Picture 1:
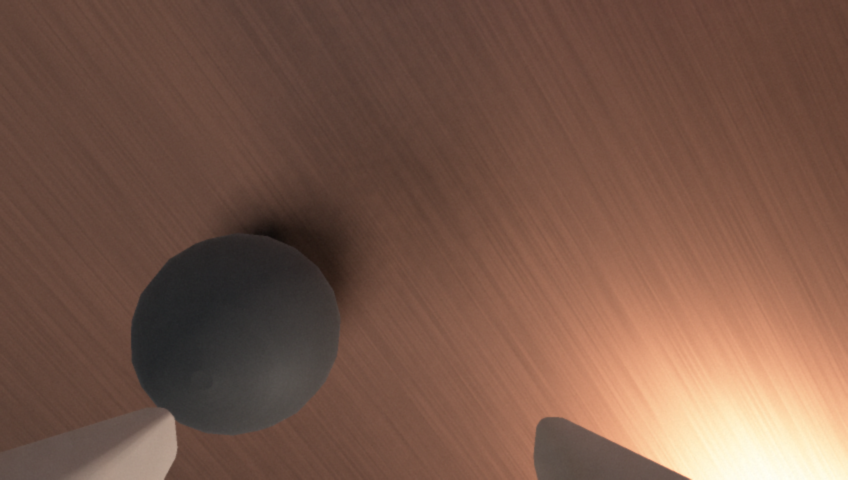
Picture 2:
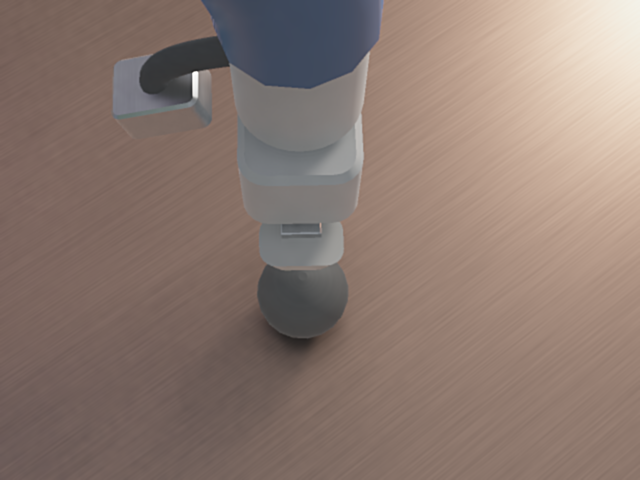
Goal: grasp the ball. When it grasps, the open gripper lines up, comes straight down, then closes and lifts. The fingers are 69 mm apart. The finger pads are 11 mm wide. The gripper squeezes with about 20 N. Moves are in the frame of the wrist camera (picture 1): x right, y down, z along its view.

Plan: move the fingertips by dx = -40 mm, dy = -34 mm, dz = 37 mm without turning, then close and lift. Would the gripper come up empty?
Yes

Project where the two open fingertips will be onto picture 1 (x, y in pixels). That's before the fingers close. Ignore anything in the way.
[91, 251] and [353, 259]

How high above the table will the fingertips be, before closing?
33 mm

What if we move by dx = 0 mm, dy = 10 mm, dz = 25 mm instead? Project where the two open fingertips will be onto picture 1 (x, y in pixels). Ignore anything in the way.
[226, 436] and [512, 442]
